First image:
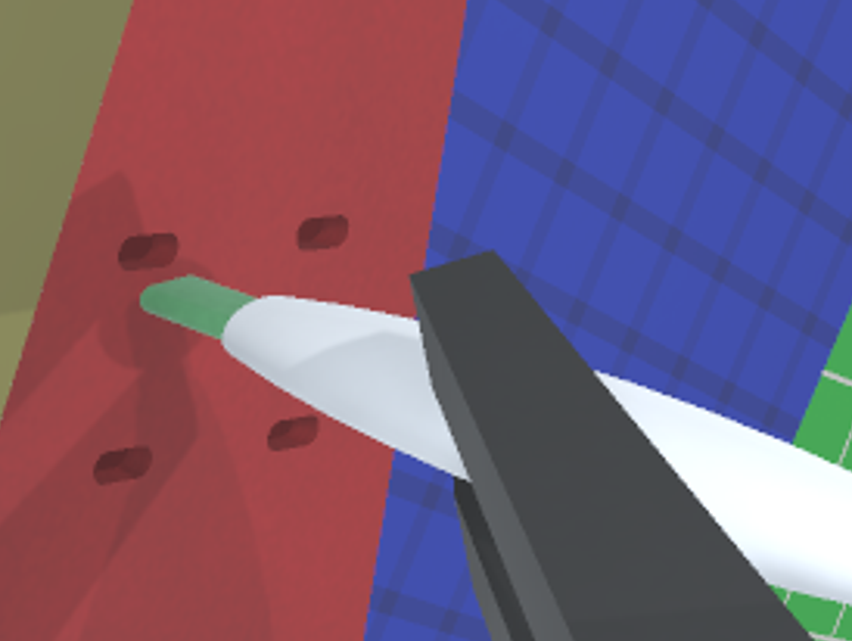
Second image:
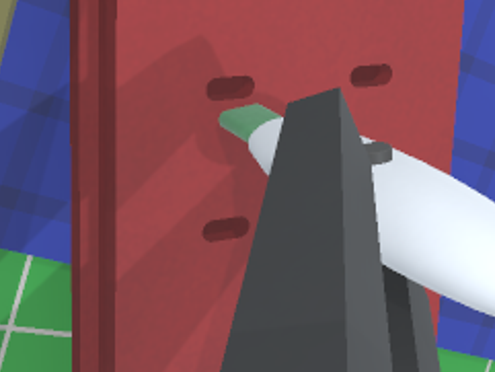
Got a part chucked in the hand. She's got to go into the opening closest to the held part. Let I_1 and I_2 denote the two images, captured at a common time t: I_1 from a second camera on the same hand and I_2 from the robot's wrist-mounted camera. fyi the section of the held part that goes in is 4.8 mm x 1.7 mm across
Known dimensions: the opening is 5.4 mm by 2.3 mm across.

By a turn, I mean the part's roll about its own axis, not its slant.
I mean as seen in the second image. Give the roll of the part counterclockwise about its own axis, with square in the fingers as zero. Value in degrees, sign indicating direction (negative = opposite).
-19

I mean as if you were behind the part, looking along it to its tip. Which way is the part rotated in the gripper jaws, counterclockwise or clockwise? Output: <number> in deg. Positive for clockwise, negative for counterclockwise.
19

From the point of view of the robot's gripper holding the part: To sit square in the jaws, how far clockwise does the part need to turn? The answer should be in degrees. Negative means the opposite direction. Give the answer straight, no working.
-19

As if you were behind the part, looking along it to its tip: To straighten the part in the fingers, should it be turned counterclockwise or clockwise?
Counterclockwise
